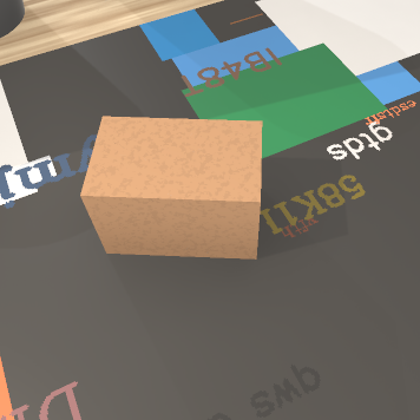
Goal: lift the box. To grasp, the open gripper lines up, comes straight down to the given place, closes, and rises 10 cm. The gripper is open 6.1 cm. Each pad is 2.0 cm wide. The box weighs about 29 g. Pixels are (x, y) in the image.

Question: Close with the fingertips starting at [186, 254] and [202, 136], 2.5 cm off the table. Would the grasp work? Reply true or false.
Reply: true
